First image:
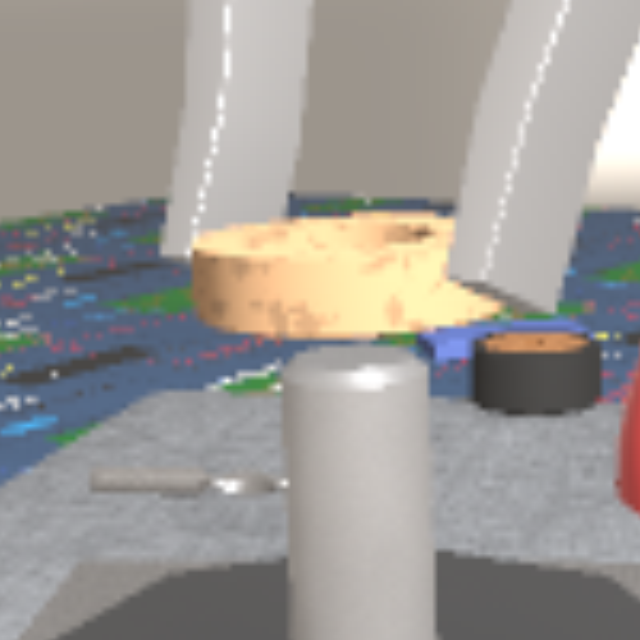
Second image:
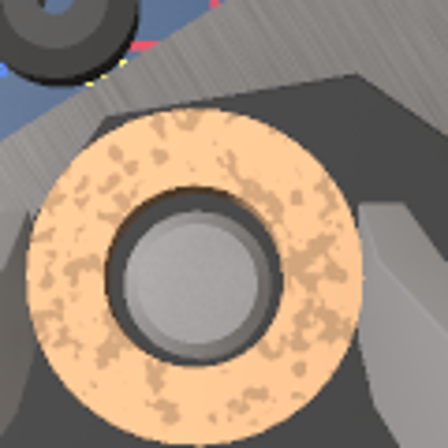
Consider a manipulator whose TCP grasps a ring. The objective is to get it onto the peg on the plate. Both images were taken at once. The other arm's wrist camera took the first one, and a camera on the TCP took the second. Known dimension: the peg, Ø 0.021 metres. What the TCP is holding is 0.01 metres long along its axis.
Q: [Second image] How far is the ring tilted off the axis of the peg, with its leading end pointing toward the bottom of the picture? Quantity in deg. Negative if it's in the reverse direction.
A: 0
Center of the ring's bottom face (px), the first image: (350, 306)
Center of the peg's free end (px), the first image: (353, 356)
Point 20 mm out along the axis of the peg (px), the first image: (347, 216)
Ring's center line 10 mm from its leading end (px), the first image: (348, 235)
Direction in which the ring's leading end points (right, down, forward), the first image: [0.04, 0.99, 0.15]
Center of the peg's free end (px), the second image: (197, 283)
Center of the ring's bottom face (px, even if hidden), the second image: (196, 280)
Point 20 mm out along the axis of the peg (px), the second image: (194, 275)
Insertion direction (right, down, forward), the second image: [0.00, 0.05, 1.00]
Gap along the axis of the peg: 7.3 mm
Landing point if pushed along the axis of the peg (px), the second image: (197, 283)
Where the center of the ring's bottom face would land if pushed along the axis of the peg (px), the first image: (353, 356)

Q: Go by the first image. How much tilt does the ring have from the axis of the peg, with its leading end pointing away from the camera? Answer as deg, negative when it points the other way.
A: 0

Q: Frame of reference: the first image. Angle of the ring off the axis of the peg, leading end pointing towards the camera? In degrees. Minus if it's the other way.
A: 0
